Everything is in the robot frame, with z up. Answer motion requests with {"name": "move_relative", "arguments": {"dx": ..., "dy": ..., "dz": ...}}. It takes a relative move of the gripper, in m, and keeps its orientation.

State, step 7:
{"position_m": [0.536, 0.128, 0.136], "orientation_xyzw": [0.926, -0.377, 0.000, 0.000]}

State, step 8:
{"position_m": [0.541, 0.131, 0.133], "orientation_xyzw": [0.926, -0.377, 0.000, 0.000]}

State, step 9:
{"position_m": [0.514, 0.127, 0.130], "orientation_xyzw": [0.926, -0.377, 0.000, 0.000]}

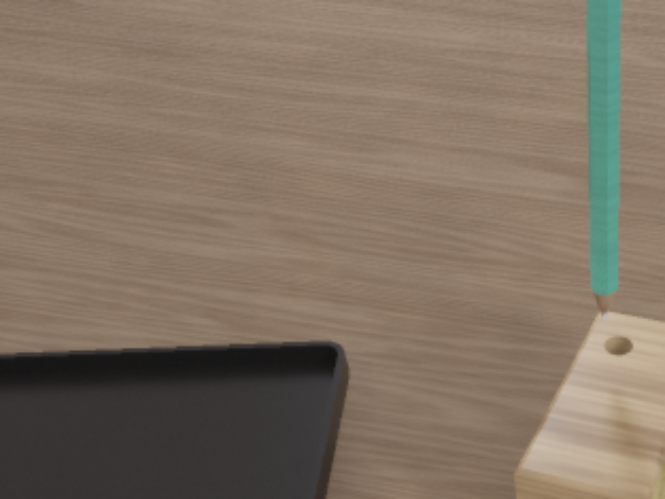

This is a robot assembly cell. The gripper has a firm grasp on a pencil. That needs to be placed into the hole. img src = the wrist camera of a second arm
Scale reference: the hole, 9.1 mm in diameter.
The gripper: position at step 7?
[0.536, 0.128, 0.136]
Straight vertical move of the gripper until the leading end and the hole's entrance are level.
{"name": "move_relative", "arguments": {"dx": 0.000, "dy": 0.000, "dz": -0.014}}
